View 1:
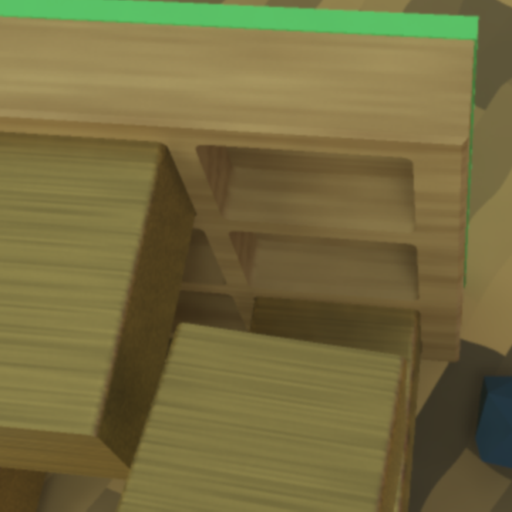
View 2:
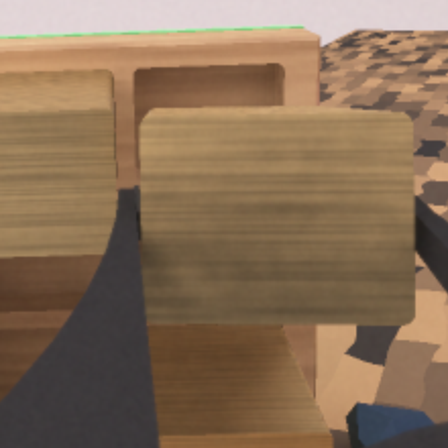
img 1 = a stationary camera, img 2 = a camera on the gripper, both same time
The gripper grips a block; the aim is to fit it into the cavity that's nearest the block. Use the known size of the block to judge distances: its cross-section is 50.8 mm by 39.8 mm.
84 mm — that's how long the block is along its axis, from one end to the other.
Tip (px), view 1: (295,383)
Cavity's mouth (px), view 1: (310,191)
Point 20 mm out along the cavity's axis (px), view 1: (299,266)
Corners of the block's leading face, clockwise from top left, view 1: (175,321), (406,356), (405,439), (200,406)
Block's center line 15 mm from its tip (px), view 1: (280,445)
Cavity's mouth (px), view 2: (209,123)
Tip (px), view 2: (236,175)
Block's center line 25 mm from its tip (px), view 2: (244,185)
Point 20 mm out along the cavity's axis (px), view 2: (216,137)
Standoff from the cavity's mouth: 46.2 mm
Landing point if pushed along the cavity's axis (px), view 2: (215,138)
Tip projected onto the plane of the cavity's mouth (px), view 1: (321,201)
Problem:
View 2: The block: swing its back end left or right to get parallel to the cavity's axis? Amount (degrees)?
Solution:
3.8 degrees right
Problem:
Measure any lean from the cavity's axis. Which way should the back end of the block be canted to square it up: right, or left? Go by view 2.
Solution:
It should be canted right.
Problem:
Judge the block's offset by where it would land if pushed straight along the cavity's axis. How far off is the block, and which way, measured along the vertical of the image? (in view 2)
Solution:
5.3 mm toward the bottom
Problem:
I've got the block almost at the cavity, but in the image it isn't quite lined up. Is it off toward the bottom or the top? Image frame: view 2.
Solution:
bottom
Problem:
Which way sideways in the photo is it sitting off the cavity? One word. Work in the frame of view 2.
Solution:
right
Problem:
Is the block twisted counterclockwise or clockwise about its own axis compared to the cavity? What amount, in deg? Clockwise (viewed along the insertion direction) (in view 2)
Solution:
0.7 degrees clockwise
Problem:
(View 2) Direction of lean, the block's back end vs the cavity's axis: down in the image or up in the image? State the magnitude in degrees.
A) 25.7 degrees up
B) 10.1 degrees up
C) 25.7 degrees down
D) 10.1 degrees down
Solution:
B
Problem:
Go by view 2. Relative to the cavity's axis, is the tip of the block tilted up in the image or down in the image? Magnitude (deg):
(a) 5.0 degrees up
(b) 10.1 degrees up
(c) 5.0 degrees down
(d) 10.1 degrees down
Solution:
d
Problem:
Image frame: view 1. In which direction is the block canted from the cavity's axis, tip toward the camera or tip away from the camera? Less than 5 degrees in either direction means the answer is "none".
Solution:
Away
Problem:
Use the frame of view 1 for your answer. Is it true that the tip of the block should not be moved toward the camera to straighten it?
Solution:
No
